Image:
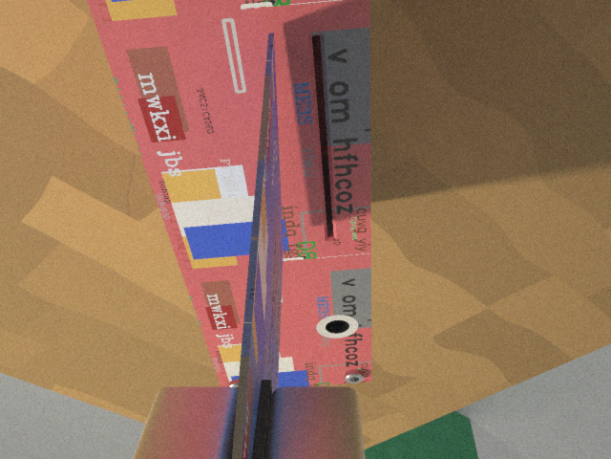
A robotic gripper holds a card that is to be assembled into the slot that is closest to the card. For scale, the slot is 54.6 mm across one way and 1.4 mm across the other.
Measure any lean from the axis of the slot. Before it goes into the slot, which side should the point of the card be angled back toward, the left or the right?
It should be angled back toward the left.
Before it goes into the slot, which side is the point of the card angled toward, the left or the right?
It's angled toward the right.
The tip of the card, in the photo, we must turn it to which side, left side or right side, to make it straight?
left
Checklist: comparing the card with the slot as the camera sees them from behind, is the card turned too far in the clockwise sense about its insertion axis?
Yes
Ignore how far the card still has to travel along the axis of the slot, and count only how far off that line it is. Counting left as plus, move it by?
-10 mm
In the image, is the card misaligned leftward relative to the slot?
Yes
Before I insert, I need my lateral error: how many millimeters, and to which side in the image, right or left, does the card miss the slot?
10 mm, left
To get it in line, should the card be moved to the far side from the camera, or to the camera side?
To the far side from the camera, 3 mm.
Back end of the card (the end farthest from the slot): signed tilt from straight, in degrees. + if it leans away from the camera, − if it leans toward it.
-3°
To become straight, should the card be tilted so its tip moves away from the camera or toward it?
It should be tilted so its tip moves toward the camera.
